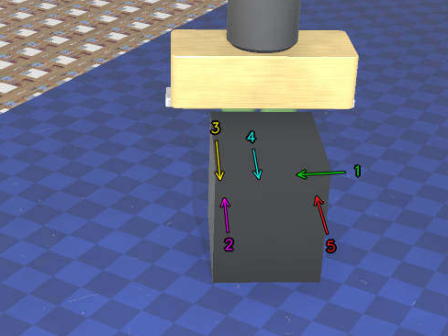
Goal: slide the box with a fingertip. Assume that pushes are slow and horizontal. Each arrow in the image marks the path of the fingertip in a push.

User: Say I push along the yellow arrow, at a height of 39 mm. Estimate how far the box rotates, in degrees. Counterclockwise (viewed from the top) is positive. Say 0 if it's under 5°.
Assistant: 6
